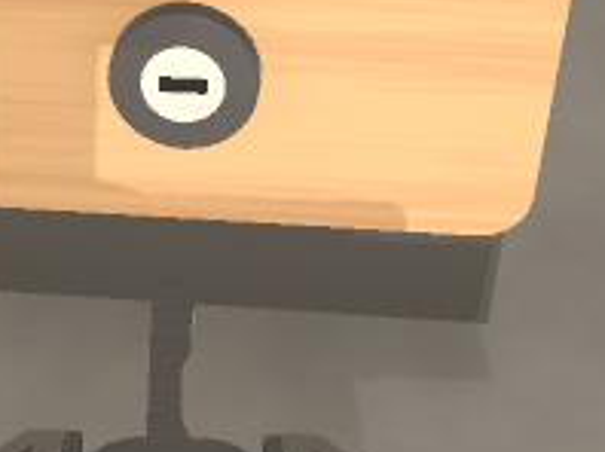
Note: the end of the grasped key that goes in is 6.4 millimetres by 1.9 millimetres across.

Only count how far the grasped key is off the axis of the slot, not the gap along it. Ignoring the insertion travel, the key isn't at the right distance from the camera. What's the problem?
It's too far from the camera.
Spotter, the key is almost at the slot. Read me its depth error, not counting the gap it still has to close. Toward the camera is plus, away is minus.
-12.8 mm
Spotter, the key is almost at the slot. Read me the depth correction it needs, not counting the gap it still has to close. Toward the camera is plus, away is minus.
+12.8 mm
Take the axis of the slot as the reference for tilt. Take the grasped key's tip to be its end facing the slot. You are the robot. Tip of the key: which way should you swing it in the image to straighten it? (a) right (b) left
a
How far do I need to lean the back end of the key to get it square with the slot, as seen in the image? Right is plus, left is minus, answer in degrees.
-6°
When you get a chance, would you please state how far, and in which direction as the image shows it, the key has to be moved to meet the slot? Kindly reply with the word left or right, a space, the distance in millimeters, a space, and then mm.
left 4.3 mm
